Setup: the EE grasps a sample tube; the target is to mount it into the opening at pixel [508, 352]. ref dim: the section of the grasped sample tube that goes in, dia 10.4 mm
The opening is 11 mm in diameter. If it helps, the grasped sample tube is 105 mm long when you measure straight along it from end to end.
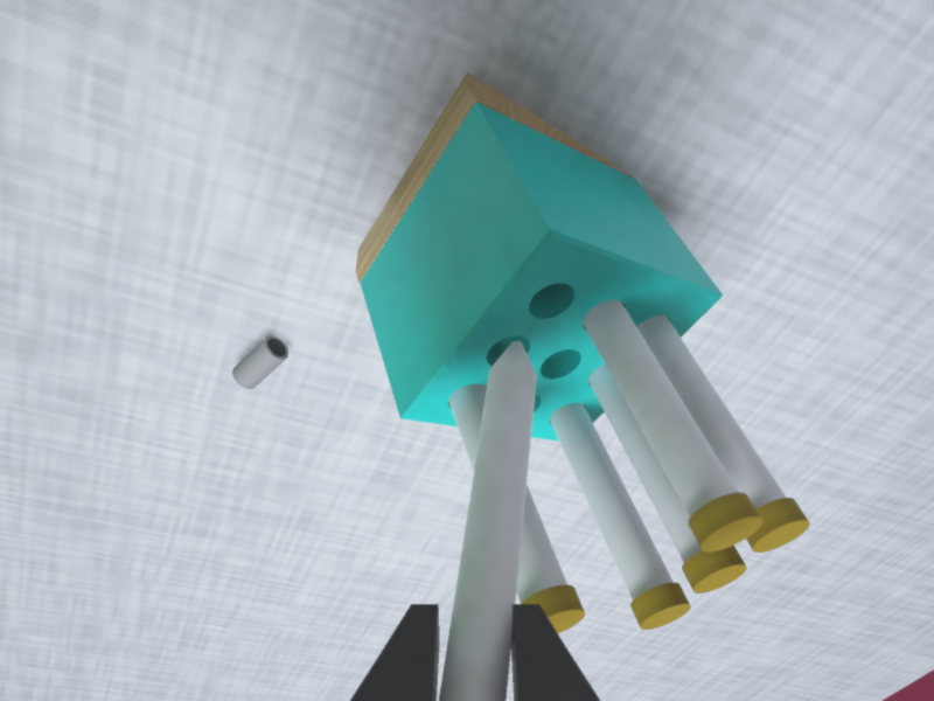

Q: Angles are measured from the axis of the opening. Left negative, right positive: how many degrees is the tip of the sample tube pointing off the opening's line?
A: 22.9°

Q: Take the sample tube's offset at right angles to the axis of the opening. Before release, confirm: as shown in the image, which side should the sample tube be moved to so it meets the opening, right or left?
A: Left

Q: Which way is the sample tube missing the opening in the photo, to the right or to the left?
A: It's missing it to the right.

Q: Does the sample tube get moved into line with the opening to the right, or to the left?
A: left

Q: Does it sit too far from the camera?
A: No.

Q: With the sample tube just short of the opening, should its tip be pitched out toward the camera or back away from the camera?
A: Out toward the camera
